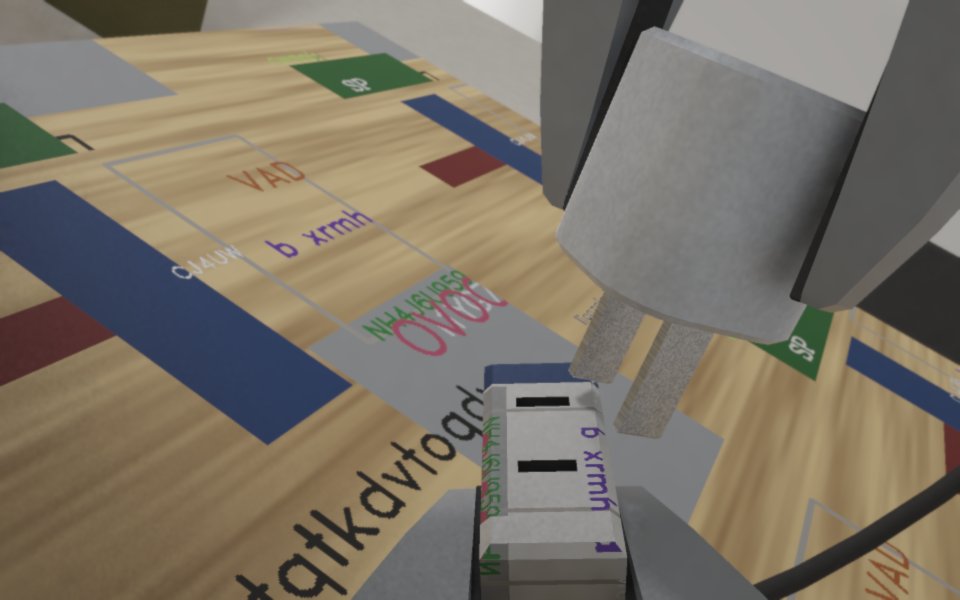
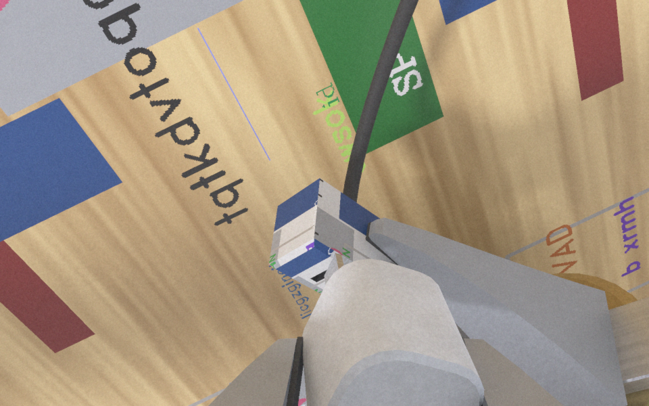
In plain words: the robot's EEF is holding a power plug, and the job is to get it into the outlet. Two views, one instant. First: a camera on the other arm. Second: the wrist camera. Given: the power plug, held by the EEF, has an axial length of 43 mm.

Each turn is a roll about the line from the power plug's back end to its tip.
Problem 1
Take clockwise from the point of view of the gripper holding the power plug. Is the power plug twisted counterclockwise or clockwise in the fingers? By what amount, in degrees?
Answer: Clockwise, 25 deg
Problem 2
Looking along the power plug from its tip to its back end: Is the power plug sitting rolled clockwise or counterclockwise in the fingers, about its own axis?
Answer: Counterclockwise
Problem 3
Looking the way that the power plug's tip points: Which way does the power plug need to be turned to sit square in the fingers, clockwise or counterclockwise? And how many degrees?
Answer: Counterclockwise, 25 deg
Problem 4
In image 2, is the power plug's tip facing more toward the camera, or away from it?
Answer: Away
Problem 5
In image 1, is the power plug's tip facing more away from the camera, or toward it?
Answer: Away
